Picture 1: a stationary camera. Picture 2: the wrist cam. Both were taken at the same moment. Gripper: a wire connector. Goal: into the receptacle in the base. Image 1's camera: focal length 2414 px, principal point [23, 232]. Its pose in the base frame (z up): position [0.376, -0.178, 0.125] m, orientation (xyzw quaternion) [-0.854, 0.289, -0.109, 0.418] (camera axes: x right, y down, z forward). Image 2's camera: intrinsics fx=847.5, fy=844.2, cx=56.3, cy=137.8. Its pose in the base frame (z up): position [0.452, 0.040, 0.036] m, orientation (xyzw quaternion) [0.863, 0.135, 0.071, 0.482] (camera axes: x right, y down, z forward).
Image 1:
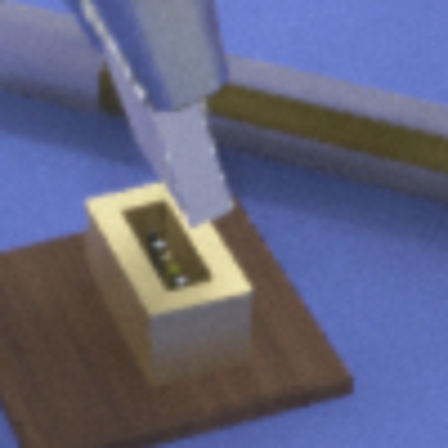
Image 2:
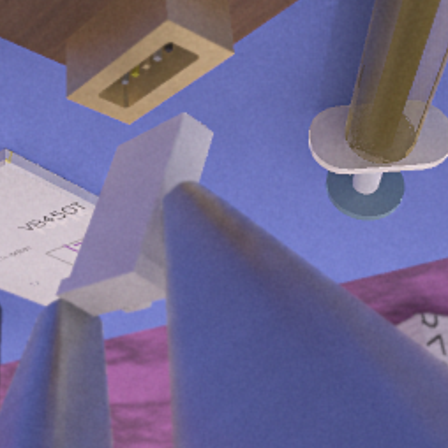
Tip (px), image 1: [184, 174]
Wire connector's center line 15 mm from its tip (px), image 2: [126, 250]

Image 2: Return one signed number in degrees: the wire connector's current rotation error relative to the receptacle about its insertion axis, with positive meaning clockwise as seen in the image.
-3

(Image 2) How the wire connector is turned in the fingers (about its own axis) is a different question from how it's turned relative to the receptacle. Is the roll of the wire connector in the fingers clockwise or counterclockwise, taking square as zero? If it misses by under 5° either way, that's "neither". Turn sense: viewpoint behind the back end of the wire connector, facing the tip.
neither
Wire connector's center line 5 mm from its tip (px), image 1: [173, 142]
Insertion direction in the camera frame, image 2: [0.01, -0.85, 0.53]

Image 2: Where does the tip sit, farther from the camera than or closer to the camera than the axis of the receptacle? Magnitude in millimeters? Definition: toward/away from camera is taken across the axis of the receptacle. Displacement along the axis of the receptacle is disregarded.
1.3 mm farther

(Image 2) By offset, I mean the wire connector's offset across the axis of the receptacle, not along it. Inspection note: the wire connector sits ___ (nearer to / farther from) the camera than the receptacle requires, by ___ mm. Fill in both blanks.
Farther from, 1.3 mm
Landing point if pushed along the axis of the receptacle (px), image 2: [160, 82]
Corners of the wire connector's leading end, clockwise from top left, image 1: [135, 140], [176, 118], [235, 209], [192, 231]
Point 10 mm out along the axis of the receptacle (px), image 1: [164, 162]

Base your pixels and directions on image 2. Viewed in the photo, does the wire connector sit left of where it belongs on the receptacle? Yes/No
No

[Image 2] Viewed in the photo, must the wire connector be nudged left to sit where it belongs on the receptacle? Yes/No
Yes
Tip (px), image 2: [163, 138]
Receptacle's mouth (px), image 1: [166, 244]

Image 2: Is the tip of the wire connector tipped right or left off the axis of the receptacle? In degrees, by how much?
19° right

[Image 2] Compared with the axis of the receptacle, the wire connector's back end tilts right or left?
Left
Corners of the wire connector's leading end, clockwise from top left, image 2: [116, 145], [185, 109], [215, 131], [145, 164]
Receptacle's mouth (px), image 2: [146, 77]
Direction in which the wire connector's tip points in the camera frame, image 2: [0.33, -0.79, 0.51]
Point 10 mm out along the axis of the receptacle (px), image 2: [151, 148]
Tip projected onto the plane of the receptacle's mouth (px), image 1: [185, 239]
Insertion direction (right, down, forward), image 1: [0.05, 0.78, 0.63]

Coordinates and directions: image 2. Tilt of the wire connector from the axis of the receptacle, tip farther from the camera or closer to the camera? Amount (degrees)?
4° farther

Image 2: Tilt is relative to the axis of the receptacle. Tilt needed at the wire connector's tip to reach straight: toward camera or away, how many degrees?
Toward, 4°

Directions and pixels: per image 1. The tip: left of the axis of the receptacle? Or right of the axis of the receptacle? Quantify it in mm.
1.9 mm right

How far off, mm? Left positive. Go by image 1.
-1.9 mm
